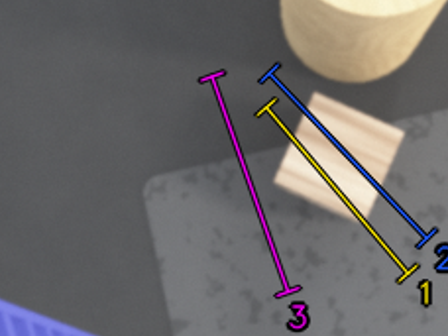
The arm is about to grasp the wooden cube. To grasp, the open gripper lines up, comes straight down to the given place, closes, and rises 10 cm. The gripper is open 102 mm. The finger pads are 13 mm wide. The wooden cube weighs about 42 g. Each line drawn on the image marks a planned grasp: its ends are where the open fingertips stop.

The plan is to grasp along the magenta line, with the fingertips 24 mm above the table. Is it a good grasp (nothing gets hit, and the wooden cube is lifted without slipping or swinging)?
No
